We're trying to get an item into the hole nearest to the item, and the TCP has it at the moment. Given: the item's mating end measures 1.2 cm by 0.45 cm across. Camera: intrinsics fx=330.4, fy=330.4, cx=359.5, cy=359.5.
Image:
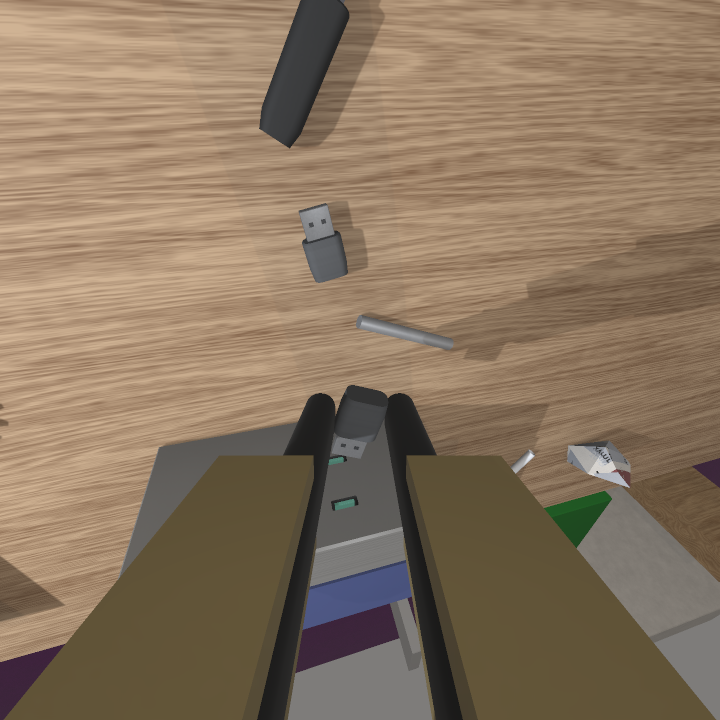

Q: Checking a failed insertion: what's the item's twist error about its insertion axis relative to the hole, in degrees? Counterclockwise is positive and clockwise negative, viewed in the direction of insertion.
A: -14.2°

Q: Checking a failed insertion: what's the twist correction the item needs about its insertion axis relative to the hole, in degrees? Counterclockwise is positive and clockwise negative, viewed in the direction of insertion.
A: 14.2°

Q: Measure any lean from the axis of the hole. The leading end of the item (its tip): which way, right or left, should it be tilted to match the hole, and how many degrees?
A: Right, 16.2°

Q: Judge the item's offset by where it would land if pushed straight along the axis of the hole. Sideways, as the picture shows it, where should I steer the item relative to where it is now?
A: Further left

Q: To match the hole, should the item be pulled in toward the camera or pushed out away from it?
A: Pushed out

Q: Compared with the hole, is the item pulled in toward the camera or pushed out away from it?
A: Pulled in

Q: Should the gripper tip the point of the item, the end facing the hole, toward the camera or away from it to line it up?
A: Away from it

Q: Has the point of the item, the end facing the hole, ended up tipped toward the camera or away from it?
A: Toward the camera
